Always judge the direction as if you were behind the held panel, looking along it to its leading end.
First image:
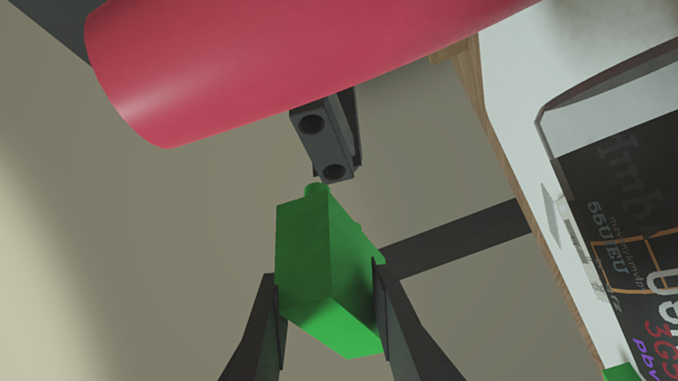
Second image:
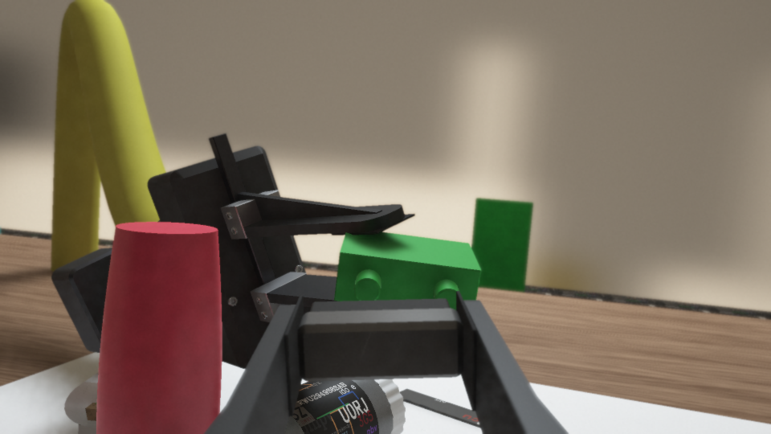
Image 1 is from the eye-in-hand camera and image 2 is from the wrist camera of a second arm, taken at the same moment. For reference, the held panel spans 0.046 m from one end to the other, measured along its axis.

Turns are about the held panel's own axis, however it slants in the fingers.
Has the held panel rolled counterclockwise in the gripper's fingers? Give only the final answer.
yes
